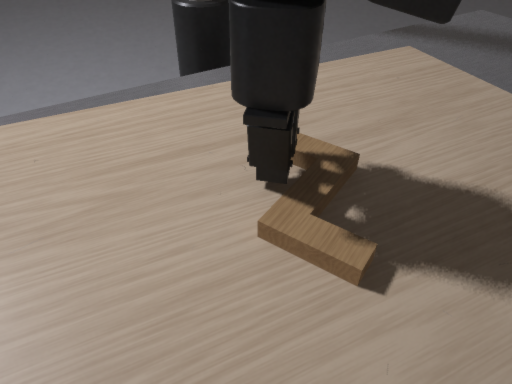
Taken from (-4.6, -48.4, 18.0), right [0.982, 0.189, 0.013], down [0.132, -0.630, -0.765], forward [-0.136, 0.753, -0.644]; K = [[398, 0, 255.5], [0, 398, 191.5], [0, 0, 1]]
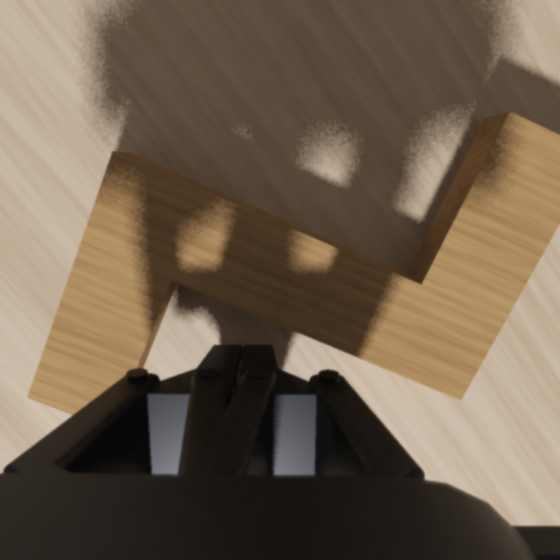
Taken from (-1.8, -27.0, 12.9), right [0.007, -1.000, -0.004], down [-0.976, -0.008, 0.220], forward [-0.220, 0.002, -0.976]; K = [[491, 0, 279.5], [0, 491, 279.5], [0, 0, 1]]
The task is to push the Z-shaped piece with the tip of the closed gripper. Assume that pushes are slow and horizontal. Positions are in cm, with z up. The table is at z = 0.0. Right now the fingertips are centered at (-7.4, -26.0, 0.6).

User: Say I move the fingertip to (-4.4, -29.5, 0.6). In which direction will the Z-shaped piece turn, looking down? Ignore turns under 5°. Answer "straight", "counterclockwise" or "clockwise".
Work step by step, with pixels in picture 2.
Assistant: The push goes from (243, 382) to (378, 274).
In picture 2, it goes mostly right.
The center of mass is at (295, 276).
The push's line passes below the center of mass.
Pushing right, below the center of mass, turns it counterclockwise.
Answer: counterclockwise
